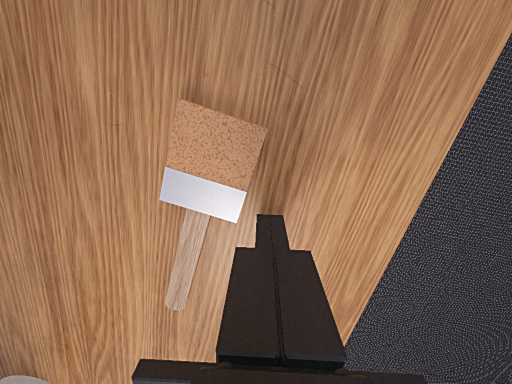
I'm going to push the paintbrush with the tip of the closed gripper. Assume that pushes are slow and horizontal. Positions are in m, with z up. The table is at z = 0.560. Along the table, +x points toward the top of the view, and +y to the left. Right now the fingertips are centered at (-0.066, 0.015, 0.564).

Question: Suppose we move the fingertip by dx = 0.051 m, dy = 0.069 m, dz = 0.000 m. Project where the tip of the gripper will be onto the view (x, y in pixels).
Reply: (174, 156)

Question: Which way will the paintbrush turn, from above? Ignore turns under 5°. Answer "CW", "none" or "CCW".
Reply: CCW

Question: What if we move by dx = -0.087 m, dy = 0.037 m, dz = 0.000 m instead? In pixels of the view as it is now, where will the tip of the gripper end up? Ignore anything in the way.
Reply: (227, 302)

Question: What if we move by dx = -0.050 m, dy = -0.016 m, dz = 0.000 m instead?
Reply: (286, 271)
